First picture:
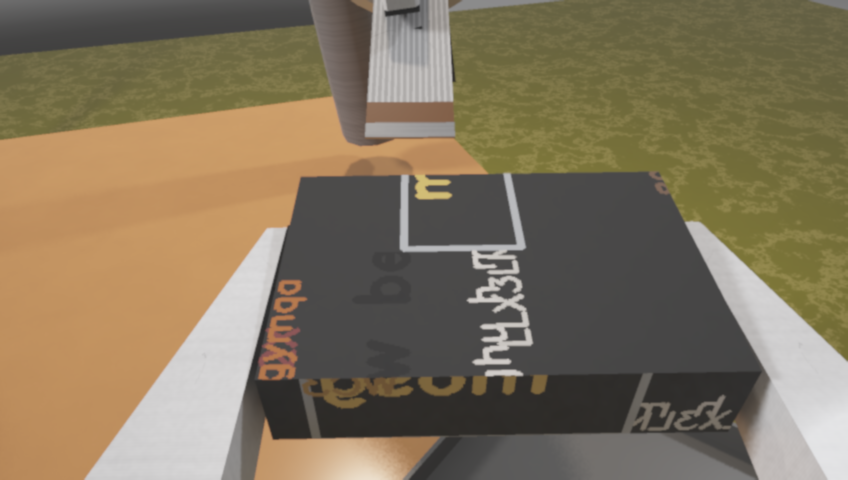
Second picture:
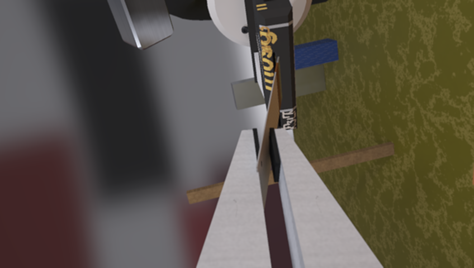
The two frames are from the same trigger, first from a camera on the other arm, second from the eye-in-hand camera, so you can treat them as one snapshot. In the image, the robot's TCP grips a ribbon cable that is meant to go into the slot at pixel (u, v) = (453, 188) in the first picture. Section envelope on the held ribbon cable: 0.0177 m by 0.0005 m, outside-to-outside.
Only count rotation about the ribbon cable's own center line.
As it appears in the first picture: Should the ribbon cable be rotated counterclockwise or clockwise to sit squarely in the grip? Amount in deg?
Counterclockwise, 8.0 degrees
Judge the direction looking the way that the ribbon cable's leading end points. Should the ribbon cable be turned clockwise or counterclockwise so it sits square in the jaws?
Clockwise
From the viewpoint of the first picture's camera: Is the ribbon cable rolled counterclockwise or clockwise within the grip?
Clockwise
